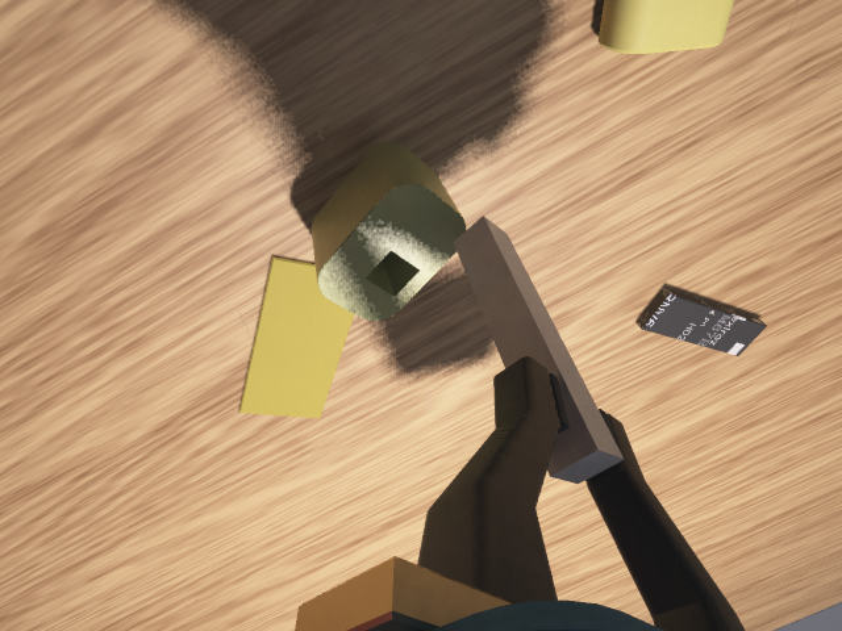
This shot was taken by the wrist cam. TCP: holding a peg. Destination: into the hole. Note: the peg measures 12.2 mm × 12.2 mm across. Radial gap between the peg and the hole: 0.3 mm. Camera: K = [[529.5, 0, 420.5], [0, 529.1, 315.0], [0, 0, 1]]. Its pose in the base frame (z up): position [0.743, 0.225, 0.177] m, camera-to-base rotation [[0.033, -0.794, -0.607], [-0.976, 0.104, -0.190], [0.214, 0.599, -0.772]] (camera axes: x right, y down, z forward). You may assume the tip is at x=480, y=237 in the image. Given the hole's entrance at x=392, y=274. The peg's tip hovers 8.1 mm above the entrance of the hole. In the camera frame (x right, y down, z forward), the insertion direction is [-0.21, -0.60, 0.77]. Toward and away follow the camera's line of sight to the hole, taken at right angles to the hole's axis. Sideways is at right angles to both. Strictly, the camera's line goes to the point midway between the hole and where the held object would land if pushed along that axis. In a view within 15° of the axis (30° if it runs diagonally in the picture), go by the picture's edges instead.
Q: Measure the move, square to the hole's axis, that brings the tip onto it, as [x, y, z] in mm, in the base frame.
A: [-15.7, 25.5, 0.0]
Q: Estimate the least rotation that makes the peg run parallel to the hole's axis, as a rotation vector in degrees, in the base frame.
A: [-2, 12, 0]
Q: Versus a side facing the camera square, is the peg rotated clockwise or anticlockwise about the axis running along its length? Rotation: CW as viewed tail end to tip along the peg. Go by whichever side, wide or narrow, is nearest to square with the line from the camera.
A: Anticlockwise
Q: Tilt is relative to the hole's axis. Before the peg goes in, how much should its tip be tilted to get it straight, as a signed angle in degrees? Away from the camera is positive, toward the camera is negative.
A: +11°
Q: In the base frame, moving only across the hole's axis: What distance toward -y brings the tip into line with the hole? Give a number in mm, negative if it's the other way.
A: -26
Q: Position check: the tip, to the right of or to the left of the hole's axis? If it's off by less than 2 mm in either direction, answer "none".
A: Right
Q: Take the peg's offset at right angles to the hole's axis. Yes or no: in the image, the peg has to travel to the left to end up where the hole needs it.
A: Yes
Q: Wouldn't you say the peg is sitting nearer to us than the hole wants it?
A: Yes
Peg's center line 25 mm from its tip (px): x=507, y=297
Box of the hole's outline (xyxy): [365, 250, 420, 296]
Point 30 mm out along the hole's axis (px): x=411, y=331
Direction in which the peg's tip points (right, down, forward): [-0.23, -0.74, 0.63]
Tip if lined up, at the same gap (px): x=397, y=288
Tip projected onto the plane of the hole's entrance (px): x=472, y=225
